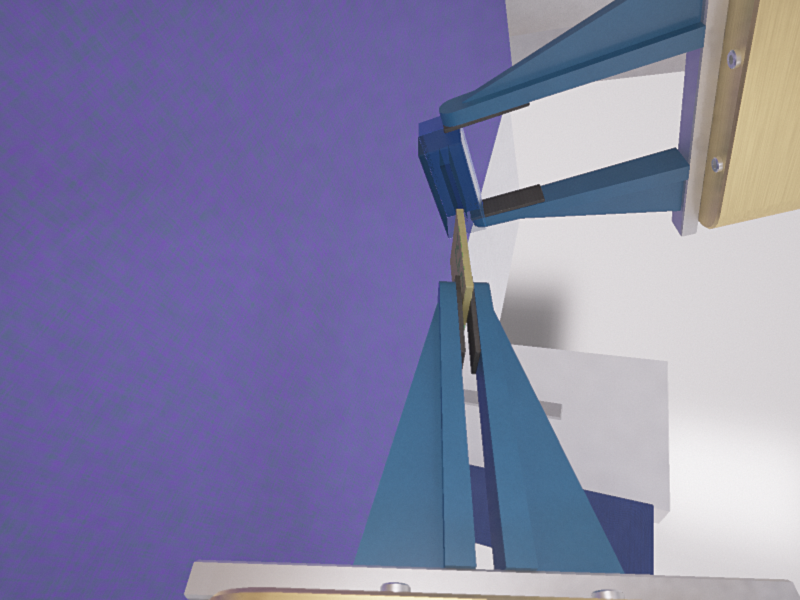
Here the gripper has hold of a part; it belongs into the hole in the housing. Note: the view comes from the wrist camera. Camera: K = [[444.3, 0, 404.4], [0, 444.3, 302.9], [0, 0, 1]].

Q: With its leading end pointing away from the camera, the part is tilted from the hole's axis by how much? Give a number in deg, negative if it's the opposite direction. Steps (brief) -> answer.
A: Leading end at [456, 236]
30 mm back along its center line: [464, 307]
If it were straight, that would be at [461, 301]
The difference has a component of 6.9 px further from the camera
At about 2.3 px/mm, that's 6.9 / 2.3 = 3.0 mm
Its rear end leans asin(3.0 / 30) = 6° that way, so its leading end points nearer to the camera
Final answer: -6
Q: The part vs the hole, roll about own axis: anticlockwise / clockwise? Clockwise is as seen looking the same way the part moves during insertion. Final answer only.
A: Clockwise
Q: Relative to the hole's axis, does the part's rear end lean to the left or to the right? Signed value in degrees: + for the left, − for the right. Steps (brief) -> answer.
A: Leading end at [456, 236]
30 mm back along its center line: [464, 307]
If it were straight, that would be at [461, 301]
The difference has a component of 2.5 px to the right
At about 3.43 px/mm, that's 2.5 / 3.43 = 0.7 mm
Its rear end leans asin(0.7 / 30) = 1° that way, so its leading end points to the left
Final answer: -1
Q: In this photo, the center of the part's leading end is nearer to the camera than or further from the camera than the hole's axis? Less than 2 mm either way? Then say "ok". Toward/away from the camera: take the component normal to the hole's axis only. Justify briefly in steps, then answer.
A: Leading end at [456, 236], hole at [454, 195]
Gap along the axis ≈ 15.9 mm
Pushed straight in, it lands at [453, 208]
Its miss has a component of 12.9 px further from the camera
Scale that way ≈ 2.36 px/mm
Offset = 12.9 / 2.36 = 5.5 mm
Final answer: Further
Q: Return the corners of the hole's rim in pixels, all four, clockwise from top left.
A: [439, 166], [449, 163], [467, 221], [459, 224]
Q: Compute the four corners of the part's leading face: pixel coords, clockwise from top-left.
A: [456, 208], [463, 208], [455, 260], [449, 260]
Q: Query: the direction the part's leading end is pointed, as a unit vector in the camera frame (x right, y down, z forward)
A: [-0.01, -0.80, 0.61]
